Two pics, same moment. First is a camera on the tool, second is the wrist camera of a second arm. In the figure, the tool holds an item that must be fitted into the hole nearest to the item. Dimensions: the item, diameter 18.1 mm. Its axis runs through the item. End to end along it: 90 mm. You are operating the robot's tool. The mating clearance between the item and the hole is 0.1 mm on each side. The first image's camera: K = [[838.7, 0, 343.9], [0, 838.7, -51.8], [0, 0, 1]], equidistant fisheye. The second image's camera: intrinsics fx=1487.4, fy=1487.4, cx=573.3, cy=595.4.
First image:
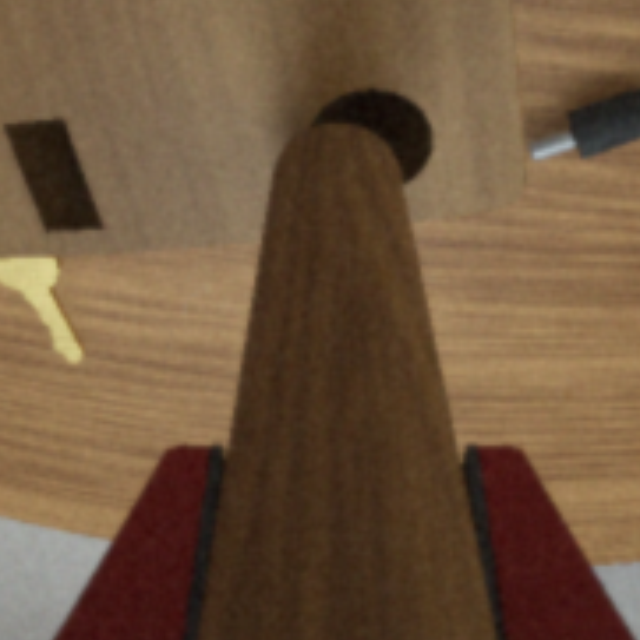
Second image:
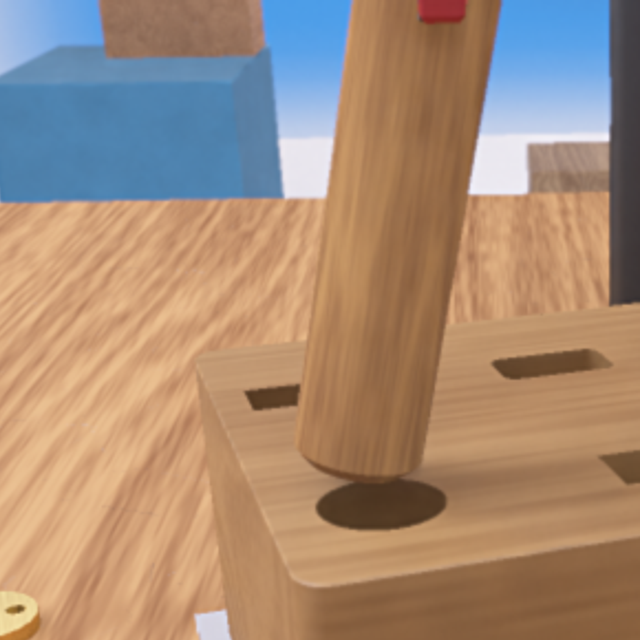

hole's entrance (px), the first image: [370, 143]
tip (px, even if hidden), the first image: [336, 177]
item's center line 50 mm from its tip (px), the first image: [340, 392]
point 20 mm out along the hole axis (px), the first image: [375, 229]
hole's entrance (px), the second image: [381, 503]
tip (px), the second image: [356, 462]
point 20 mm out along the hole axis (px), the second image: [372, 366]
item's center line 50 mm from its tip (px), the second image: [412, 99]
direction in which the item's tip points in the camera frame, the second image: [-0.20, 0.88, 0.42]
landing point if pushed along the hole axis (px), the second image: [358, 491]
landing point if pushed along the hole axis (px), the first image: [336, 160]

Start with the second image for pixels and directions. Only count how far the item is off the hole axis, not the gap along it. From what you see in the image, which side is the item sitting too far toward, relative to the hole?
The left

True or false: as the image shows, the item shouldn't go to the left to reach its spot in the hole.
True

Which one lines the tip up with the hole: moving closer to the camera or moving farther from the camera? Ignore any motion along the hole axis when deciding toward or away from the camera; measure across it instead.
closer

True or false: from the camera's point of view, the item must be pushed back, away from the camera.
False

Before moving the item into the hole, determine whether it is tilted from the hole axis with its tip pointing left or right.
left

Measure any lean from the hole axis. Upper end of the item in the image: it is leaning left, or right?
right
